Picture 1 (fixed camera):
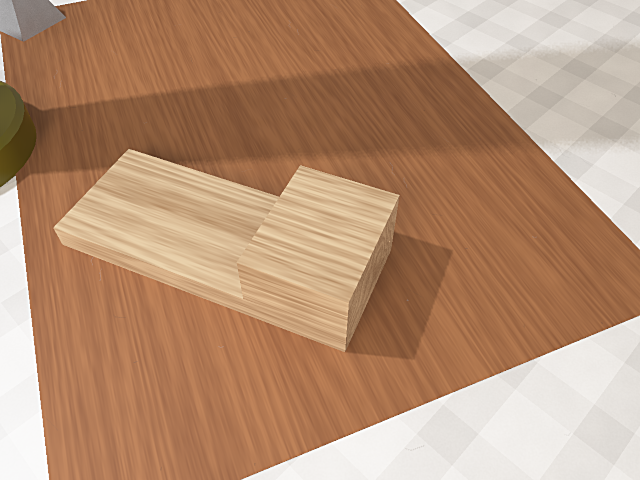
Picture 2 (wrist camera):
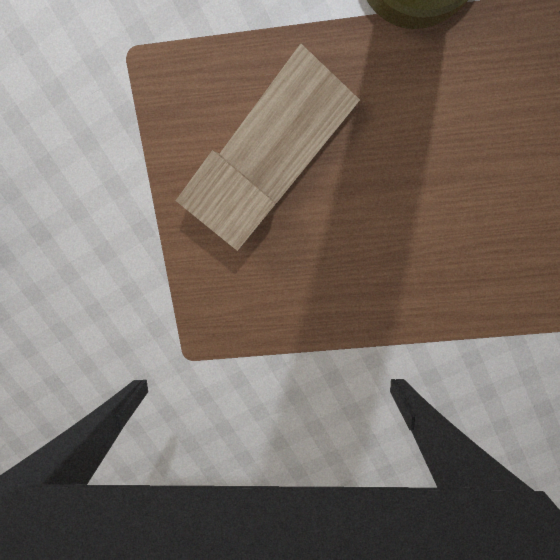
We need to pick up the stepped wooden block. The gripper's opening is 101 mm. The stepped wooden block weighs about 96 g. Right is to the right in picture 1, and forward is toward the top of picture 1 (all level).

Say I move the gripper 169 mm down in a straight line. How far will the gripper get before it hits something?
About 162 mm
